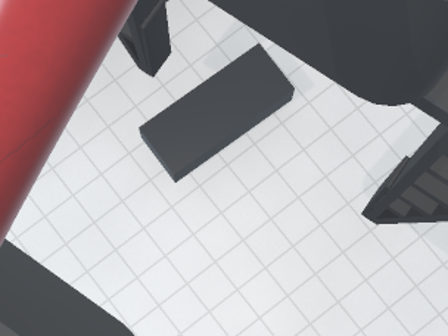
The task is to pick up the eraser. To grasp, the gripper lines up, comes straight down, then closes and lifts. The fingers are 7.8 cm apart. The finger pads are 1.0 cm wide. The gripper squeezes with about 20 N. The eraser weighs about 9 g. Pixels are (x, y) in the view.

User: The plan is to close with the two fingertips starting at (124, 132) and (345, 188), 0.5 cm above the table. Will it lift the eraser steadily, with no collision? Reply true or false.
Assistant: true
